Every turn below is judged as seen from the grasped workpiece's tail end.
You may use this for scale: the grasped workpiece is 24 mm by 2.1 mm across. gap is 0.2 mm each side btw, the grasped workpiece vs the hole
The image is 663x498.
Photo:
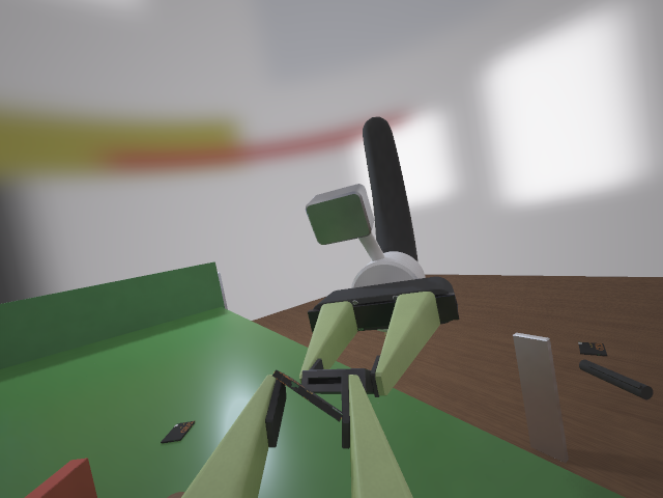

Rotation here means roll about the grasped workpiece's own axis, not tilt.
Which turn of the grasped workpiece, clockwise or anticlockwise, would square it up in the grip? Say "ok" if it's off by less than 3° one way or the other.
Anticlockwise
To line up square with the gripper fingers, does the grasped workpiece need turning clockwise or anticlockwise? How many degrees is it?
30° anticlockwise
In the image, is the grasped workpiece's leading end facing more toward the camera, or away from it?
Away
